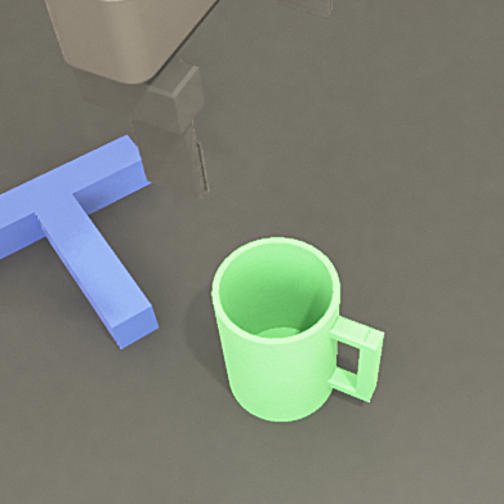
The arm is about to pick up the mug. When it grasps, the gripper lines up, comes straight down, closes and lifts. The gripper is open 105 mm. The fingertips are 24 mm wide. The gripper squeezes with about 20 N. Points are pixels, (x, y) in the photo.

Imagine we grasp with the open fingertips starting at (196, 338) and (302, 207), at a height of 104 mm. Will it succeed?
No.
